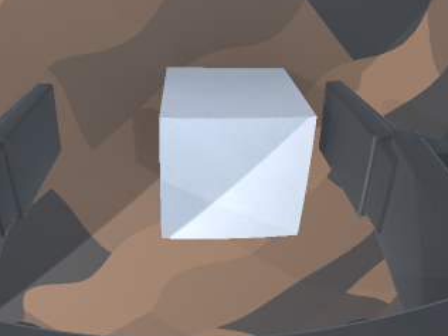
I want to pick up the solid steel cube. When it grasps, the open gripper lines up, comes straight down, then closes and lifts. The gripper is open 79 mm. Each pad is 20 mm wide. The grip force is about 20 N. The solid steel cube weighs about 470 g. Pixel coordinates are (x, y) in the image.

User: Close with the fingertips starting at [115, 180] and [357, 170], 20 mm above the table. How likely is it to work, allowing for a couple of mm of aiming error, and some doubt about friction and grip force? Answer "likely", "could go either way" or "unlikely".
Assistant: likely
